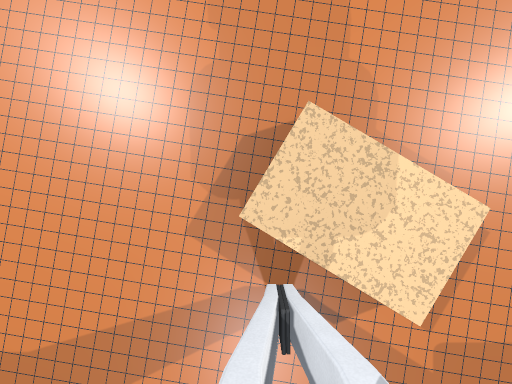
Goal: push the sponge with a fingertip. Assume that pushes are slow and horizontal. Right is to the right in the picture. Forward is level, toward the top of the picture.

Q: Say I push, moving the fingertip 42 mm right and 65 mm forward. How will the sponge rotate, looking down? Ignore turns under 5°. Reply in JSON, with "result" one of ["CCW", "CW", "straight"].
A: {"result": "CW"}
